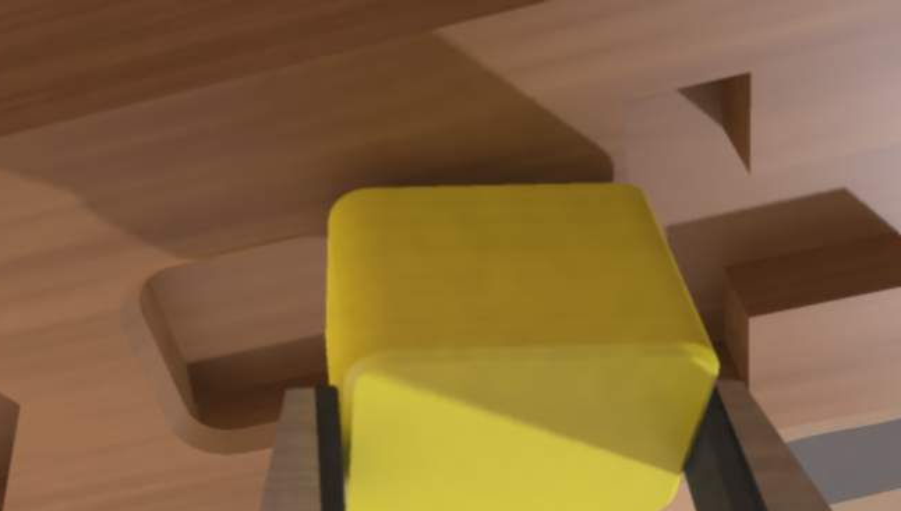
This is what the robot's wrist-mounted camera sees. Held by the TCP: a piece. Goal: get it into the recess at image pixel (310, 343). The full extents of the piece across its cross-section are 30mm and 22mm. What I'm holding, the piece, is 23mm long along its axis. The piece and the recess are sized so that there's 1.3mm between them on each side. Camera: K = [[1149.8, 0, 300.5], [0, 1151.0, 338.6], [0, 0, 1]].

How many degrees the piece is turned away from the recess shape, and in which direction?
14° clockwise
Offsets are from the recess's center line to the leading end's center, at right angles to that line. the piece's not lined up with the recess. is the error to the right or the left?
to the right
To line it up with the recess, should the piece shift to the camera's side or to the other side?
the other side
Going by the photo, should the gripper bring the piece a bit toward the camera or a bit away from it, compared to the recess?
A bit away from the camera, 8.1 mm.
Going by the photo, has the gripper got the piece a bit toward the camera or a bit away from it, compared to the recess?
A bit toward the camera, 8.1 mm.
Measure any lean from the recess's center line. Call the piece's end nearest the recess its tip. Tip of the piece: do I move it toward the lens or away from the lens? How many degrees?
Away from the lens, 2°
